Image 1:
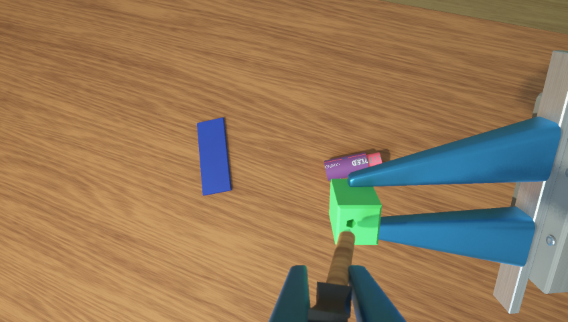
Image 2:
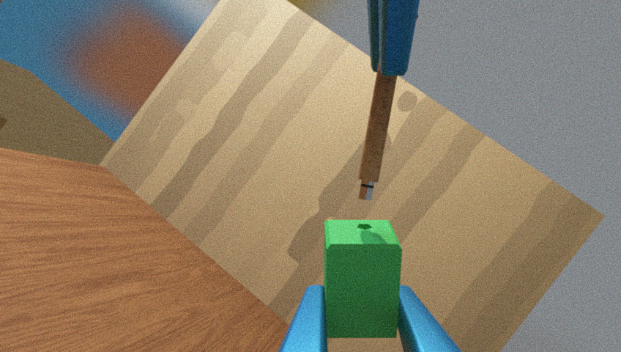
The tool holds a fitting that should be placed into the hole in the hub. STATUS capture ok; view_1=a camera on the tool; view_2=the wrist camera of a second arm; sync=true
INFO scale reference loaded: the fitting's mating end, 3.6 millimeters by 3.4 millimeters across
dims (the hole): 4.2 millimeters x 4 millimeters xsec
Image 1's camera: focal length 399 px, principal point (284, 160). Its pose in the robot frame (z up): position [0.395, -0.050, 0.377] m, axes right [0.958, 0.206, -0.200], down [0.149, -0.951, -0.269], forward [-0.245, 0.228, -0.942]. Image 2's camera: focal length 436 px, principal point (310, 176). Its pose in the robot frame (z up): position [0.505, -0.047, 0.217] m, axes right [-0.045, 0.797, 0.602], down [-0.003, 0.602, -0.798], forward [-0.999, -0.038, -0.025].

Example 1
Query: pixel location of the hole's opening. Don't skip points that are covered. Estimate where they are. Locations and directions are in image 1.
(351, 223)

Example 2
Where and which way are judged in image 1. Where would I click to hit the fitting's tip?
(347, 232)

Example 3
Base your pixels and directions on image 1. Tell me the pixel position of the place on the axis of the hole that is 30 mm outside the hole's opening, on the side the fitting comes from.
(365, 270)

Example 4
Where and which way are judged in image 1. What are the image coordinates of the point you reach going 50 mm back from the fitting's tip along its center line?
(333, 301)

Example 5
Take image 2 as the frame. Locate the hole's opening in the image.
(364, 226)

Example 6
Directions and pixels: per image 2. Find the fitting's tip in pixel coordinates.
(364, 199)

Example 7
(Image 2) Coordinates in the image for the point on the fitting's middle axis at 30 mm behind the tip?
(384, 90)

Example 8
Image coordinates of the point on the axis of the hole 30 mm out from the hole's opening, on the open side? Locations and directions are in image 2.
(368, 116)

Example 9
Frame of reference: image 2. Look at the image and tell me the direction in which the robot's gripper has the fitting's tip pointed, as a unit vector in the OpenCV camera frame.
[-0.17, 0.98, 0.05]

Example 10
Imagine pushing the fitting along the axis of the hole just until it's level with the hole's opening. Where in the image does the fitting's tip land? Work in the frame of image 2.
(363, 223)

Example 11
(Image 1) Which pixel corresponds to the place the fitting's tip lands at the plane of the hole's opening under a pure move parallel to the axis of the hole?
(345, 223)

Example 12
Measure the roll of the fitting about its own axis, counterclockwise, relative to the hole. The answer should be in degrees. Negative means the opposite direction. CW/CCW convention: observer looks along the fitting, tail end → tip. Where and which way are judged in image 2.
0

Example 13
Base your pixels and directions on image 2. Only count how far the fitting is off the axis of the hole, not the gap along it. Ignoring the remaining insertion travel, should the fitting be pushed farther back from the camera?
No.

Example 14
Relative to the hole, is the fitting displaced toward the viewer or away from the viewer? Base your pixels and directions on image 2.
Away from the viewer

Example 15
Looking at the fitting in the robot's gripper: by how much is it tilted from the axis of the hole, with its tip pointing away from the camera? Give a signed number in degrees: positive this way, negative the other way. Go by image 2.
-15

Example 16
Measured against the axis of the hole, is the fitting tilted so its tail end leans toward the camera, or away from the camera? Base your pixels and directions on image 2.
away

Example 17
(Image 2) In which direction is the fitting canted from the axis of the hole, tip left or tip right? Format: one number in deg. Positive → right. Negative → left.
-8

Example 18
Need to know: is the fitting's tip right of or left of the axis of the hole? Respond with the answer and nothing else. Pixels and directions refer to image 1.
left

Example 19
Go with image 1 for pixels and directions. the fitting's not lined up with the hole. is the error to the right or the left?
to the left

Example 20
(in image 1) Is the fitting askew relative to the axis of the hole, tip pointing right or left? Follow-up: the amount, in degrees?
right, 10 deg

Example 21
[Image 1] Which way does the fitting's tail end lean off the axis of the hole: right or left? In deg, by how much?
left, 10 deg
